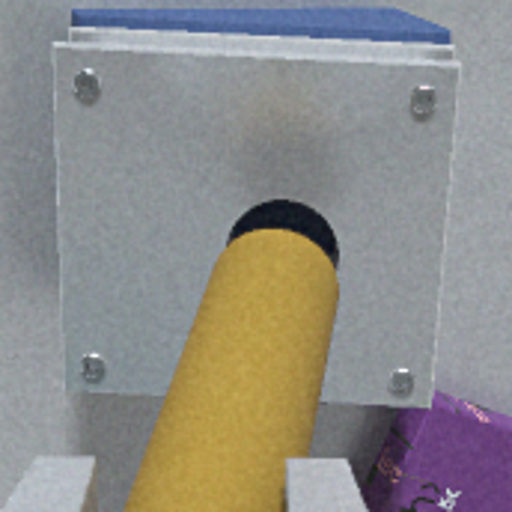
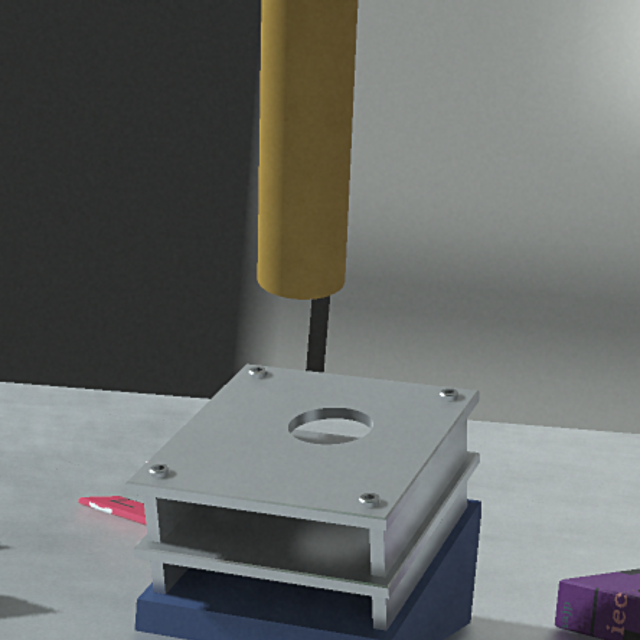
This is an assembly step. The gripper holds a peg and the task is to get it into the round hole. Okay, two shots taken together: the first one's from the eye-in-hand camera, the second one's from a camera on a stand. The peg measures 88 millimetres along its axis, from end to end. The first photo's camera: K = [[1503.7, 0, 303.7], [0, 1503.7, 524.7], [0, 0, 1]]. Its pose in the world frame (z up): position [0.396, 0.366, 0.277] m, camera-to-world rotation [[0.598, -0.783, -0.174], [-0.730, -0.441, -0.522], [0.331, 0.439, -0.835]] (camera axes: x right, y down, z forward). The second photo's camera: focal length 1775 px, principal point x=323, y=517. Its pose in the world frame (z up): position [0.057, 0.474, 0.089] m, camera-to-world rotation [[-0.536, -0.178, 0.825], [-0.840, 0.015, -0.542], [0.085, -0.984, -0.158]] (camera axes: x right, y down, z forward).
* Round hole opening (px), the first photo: x=282, y=255
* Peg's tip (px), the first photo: x=274, y=290
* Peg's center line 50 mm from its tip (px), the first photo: x=225, y=467
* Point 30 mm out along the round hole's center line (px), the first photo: x=274, y=314
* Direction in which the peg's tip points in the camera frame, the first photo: [0.10, -0.54, 0.83]
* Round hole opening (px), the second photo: x=330, y=425
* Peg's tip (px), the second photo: x=301, y=279
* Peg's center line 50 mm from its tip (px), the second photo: x=308, y=52
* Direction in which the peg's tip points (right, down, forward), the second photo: [-0.03, 0.82, 0.57]
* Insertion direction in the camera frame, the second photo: [0.05, 0.88, 0.48]
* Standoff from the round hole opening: 34 mm
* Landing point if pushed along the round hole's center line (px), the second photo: x=309, y=423
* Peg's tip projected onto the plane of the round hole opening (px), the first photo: x=283, y=225
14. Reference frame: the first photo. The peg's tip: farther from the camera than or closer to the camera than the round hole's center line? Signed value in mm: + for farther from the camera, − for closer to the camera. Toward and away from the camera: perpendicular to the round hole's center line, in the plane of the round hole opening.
-5
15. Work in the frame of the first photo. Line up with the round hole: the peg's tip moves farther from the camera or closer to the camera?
Farther
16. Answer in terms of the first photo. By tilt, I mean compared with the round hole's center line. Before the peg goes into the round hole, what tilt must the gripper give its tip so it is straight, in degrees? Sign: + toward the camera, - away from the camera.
-7°
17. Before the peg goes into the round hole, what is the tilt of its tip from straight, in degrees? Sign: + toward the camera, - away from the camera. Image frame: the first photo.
+7°
